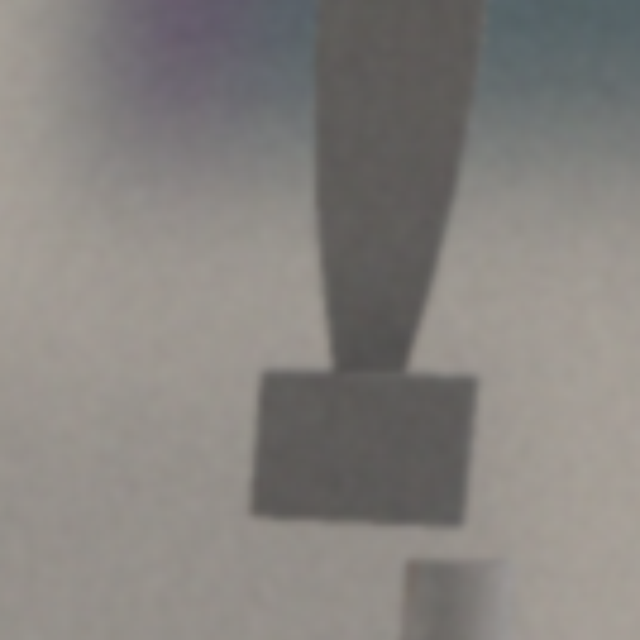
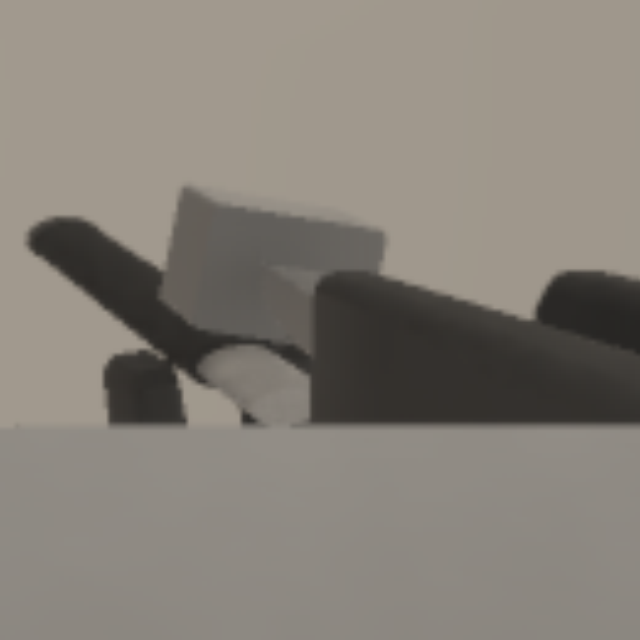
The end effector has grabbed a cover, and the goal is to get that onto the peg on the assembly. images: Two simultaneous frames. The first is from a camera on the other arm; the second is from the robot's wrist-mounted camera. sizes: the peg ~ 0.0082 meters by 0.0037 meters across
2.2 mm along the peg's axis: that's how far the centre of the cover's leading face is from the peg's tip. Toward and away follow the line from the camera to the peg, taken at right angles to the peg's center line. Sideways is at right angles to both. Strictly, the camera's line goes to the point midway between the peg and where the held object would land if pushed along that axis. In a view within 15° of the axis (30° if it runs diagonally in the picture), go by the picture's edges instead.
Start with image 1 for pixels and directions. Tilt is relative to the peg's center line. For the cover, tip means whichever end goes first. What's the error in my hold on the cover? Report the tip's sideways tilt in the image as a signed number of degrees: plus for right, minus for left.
-2°
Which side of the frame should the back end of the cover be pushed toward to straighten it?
Left
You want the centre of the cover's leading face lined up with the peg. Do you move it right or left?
Right
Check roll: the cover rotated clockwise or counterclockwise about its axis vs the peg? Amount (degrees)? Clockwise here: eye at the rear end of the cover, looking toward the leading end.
Clockwise, 20 deg
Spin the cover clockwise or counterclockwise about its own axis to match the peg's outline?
Counterclockwise
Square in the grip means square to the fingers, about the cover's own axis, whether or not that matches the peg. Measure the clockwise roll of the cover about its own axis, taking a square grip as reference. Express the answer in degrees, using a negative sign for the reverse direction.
+10
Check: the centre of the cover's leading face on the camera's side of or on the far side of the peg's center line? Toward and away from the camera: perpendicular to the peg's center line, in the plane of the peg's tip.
Far side
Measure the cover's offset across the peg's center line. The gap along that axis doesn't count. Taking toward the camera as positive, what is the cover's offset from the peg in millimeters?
-13.9 mm
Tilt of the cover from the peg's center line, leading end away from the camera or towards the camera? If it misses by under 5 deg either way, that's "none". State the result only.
none
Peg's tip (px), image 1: [461, 560]
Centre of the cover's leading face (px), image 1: [355, 516]
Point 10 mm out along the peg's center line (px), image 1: [470, 422]
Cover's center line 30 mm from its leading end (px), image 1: [390, 129]
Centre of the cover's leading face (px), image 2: [250, 255]
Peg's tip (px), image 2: [293, 405]
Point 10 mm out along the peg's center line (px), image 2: [326, 429]
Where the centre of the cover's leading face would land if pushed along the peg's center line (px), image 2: [244, 251]
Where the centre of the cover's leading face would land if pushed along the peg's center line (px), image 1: [354, 544]
